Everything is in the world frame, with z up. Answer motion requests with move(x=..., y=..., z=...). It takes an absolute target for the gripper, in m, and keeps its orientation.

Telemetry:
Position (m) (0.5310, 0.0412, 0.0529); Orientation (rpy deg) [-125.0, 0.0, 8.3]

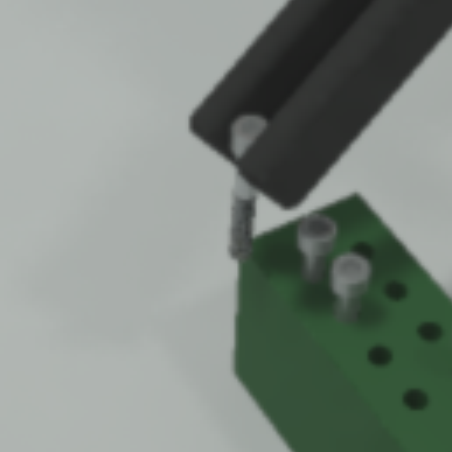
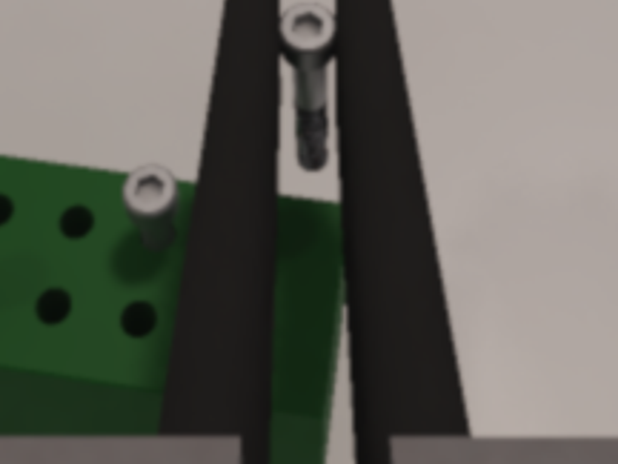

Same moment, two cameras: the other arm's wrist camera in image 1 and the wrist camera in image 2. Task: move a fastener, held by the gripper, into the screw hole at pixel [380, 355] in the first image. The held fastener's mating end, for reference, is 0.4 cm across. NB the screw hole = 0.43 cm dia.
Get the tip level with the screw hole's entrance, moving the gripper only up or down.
move(x=0.5310, y=0.0412, z=0.0491)
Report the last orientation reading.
[-125.0, 0.0, 8.3]
